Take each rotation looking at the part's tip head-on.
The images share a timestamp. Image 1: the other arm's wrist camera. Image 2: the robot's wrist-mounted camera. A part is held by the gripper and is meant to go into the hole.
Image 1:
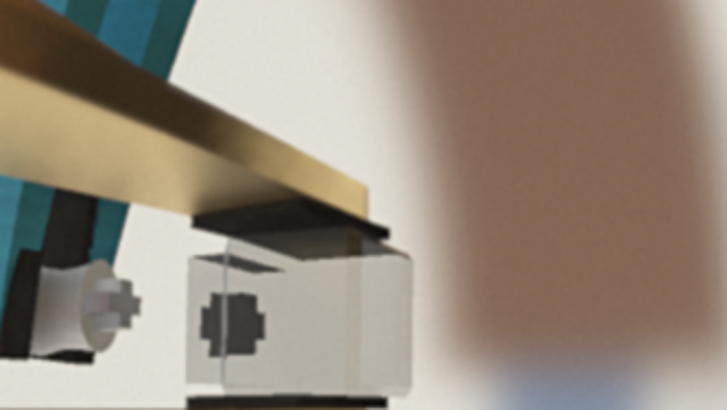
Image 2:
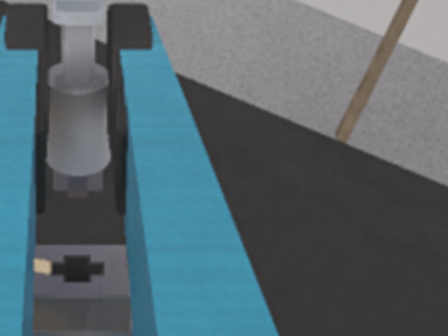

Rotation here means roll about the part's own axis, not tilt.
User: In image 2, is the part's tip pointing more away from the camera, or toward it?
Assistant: Away
